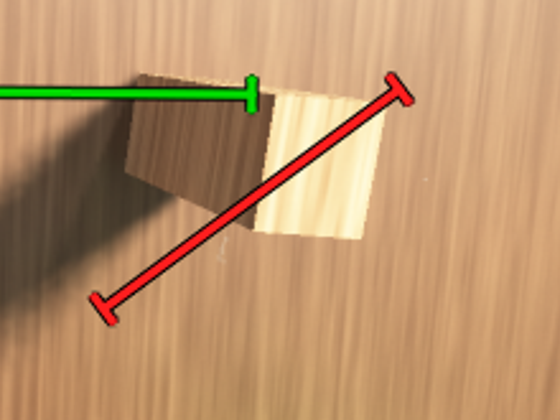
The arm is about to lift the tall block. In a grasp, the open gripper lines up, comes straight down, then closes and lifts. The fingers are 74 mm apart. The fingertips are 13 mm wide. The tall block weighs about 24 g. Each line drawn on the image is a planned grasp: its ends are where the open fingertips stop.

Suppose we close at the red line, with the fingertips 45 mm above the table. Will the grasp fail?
Yes.
